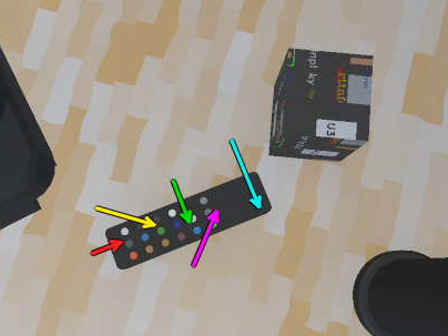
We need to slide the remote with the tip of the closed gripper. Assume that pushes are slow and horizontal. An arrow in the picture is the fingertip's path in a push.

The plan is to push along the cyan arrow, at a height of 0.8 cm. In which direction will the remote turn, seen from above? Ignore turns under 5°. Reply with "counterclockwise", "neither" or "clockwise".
clockwise

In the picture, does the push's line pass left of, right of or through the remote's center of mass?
Right of it

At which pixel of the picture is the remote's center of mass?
(189, 220)

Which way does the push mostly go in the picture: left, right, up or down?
down
